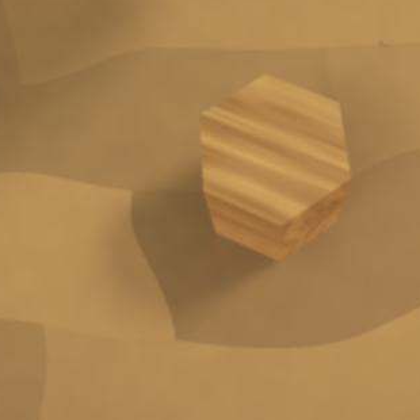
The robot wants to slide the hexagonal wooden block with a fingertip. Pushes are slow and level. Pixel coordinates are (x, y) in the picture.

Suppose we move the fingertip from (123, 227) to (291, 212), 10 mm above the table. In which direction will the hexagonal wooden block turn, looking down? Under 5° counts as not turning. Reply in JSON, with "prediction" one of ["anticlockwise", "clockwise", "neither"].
{"prediction": "anticlockwise"}
